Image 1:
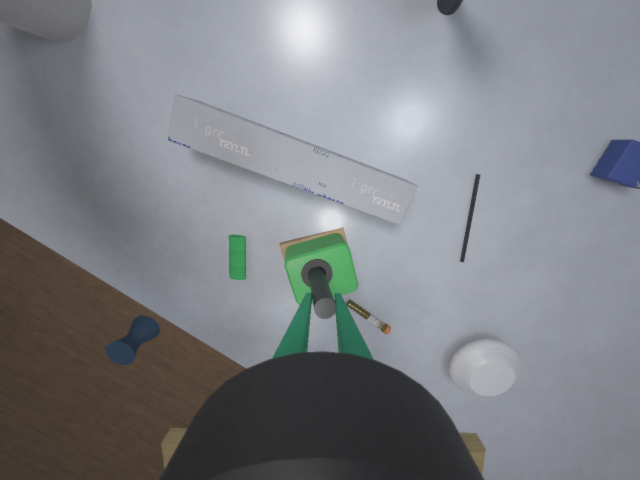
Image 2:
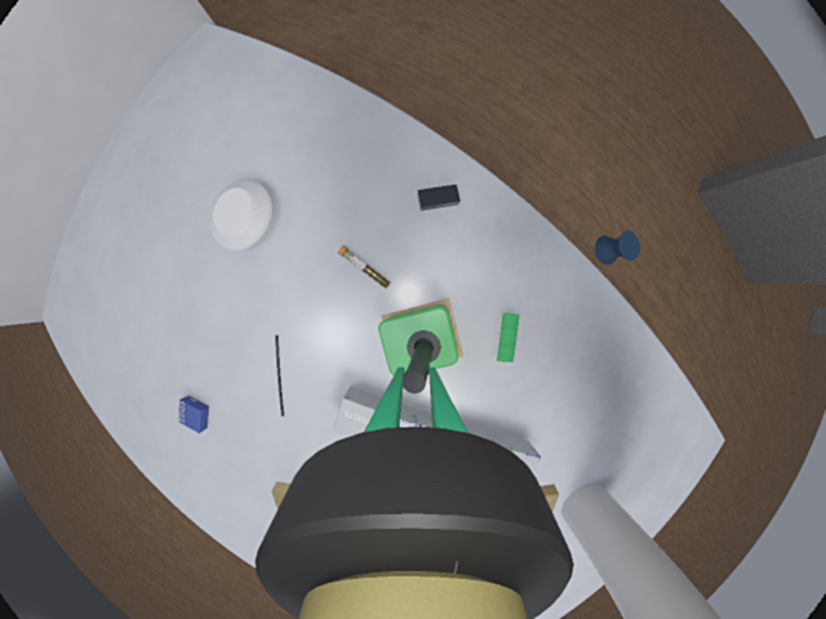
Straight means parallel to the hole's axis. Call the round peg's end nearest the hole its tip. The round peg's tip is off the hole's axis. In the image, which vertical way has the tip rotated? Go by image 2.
Up
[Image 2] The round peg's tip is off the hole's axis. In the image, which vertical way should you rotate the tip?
Down
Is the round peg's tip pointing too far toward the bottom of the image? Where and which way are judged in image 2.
No
